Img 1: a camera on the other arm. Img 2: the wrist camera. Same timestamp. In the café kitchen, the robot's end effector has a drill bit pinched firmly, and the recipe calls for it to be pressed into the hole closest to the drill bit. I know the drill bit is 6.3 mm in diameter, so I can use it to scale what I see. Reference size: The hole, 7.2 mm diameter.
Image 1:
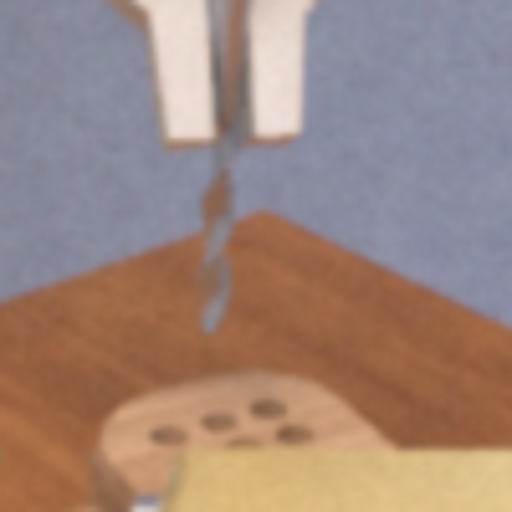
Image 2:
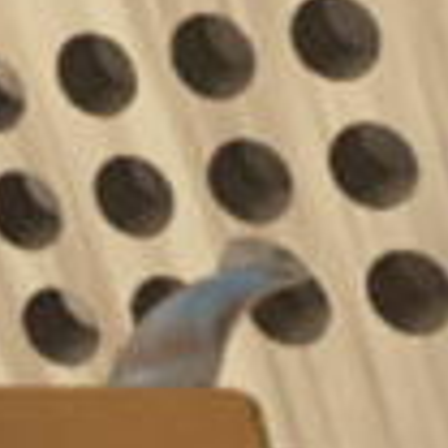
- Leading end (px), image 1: (210, 324)
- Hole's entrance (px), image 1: (219, 422)
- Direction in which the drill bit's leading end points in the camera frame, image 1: [-0.11, 0.86, 0.49]
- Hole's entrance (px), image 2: (373, 166)
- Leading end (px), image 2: (267, 259)
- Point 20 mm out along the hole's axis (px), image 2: (275, 276)
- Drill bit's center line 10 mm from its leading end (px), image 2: (202, 328)
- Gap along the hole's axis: 20.8 mm
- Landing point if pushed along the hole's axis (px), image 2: (370, 145)
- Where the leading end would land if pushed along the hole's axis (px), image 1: (210, 423)
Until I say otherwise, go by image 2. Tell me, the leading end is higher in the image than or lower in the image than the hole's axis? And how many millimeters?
1.6 mm higher
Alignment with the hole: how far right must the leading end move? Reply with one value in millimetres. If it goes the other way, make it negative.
0.3
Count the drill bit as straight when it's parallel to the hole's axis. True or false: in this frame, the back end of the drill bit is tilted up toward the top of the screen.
False
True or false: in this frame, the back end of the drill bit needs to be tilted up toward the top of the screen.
True
